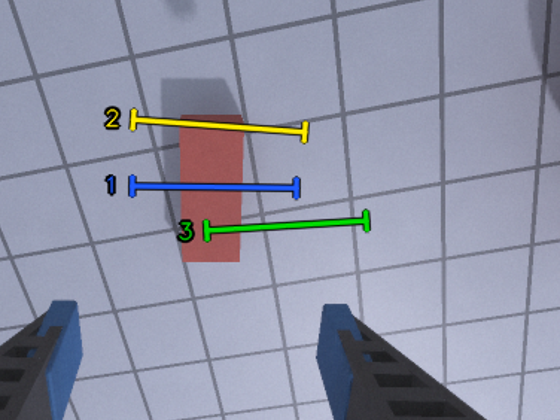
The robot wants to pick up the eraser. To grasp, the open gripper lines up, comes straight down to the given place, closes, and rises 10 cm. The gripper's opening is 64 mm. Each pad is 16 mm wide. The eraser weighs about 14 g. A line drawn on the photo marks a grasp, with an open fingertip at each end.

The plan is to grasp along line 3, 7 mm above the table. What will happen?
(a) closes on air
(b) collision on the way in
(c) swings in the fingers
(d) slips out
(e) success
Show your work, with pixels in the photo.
Open fingertips: (206, 230) and (366, 220)
Way in: a finger hits the eraser at (207, 255).
Answer: b
